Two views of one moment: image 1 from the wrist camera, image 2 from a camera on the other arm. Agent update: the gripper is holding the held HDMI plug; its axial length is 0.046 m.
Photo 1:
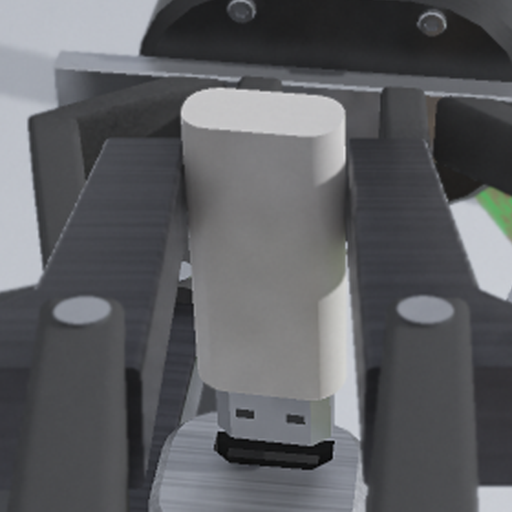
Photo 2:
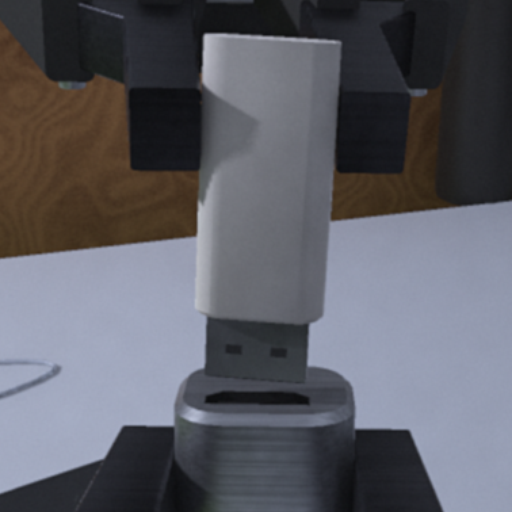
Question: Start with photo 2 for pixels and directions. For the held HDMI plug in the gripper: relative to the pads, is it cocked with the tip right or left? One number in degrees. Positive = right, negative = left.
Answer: -1
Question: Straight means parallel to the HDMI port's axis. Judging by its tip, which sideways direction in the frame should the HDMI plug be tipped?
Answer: Right
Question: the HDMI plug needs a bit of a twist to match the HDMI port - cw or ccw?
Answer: ccw
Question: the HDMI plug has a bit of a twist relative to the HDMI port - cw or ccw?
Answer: cw
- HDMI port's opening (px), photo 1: (273, 451)
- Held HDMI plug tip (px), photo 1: (274, 429)
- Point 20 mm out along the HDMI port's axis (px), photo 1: (275, 324)
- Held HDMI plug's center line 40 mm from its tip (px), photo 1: (264, 156)
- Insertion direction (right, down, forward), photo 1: [-0.03, 0.88, 0.48]
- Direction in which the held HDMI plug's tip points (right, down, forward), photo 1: [0.01, 0.88, 0.48]
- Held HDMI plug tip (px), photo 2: (256, 375)
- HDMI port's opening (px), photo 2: (257, 397)
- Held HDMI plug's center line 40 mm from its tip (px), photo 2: (270, 84)
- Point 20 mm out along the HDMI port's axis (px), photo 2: (258, 259)
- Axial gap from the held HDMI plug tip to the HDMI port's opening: 3 mm
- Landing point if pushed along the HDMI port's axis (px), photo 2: (256, 398)
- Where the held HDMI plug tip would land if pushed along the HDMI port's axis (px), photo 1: (274, 450)
